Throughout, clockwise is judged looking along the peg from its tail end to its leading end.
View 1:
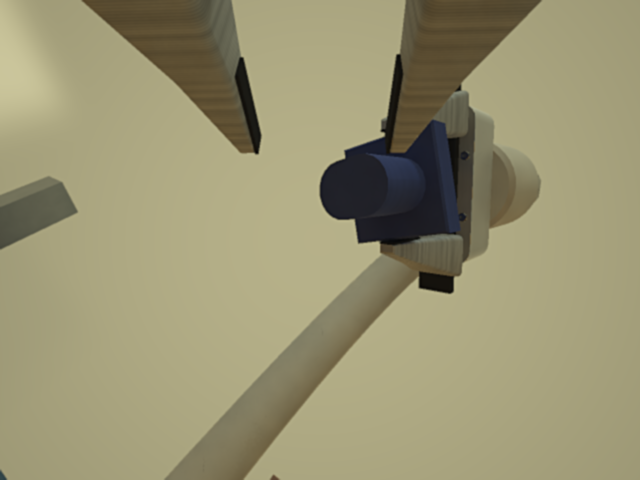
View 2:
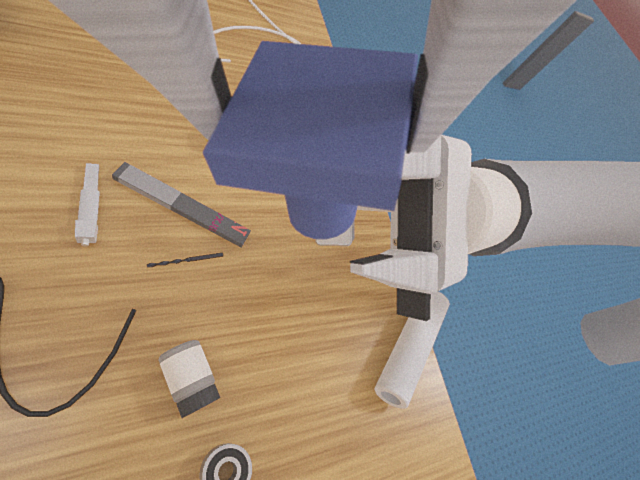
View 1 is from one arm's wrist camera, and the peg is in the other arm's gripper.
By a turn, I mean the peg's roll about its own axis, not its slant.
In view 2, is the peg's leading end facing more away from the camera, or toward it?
away

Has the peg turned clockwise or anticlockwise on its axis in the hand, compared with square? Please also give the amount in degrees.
10 deg clockwise

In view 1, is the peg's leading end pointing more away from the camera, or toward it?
toward

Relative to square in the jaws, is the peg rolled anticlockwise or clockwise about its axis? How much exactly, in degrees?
10 deg clockwise
